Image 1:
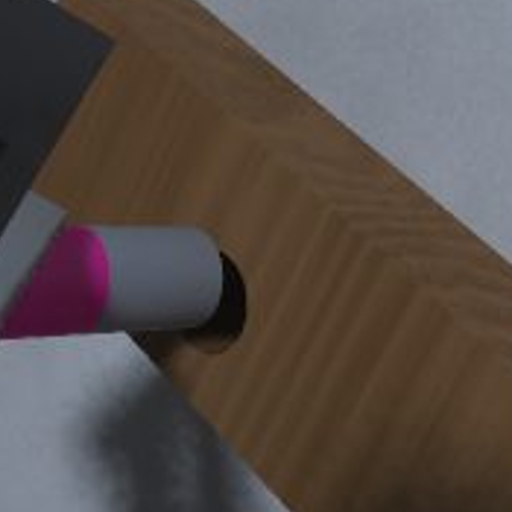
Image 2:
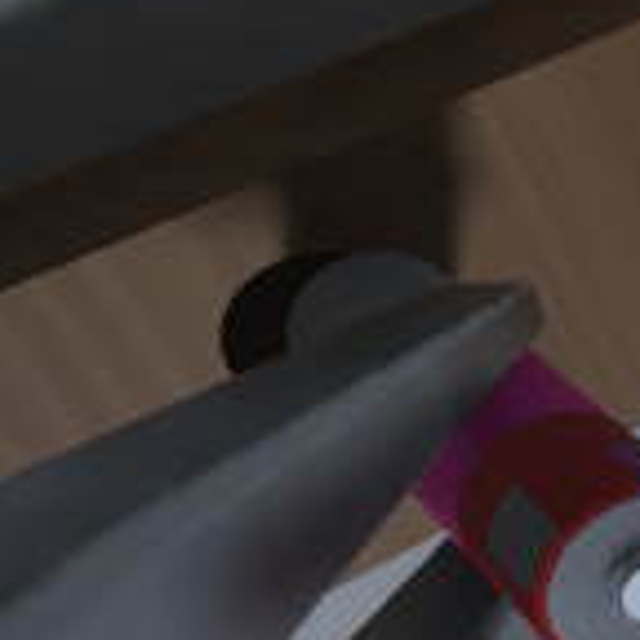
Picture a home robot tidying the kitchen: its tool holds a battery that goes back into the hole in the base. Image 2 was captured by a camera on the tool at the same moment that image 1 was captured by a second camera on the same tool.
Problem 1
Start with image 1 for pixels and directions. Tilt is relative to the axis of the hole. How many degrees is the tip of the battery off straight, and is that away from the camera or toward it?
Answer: 3°, toward the camera
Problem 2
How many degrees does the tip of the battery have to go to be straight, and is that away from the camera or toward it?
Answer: 3°, away from the camera
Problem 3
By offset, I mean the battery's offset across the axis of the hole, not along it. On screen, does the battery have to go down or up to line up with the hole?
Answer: Down
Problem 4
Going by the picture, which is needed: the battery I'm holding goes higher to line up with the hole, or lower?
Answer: lower
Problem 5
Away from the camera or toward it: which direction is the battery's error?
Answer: Away from the camera.
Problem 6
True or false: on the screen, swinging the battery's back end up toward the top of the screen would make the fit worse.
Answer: True
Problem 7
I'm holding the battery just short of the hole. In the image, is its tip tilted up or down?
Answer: Down
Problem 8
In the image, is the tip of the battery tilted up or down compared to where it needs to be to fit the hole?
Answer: down
